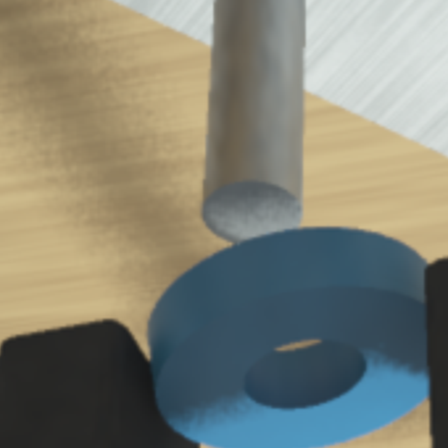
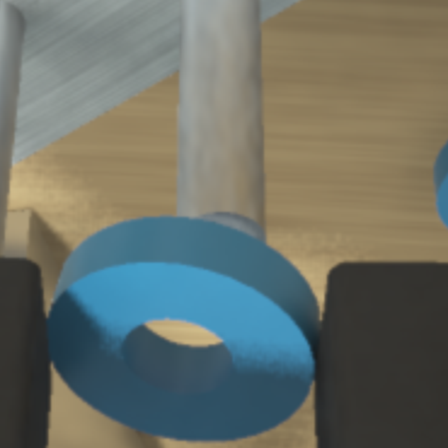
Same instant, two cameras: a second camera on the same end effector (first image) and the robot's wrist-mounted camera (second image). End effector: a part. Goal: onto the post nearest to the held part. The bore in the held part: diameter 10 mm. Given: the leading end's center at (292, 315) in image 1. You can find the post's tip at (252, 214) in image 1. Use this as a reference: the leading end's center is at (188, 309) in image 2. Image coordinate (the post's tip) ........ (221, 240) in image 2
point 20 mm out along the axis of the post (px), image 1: (244, 411)
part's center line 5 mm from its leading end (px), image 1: (303, 366)
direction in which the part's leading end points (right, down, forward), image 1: [-0.14, -0.82, 0.55]
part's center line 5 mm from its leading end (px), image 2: (178, 350)
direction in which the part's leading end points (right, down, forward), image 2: [0.22, -0.73, 0.65]
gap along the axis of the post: 9.8 mm
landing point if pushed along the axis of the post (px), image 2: (189, 225)
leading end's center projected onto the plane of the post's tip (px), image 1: (293, 223)
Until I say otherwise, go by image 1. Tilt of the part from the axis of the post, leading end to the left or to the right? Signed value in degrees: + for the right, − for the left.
-10.8
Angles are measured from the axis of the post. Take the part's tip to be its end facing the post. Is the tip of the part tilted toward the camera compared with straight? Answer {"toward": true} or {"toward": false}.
{"toward": true}
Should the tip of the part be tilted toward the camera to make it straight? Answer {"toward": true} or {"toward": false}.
{"toward": false}
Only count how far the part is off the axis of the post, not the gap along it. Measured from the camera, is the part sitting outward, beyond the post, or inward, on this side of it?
Outward
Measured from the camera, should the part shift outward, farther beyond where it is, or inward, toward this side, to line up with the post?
Inward
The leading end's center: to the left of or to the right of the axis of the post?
right
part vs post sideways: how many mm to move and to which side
3.6 mm, left
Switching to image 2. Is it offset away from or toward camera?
Toward
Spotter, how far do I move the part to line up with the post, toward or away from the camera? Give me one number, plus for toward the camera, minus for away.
-2.2 mm
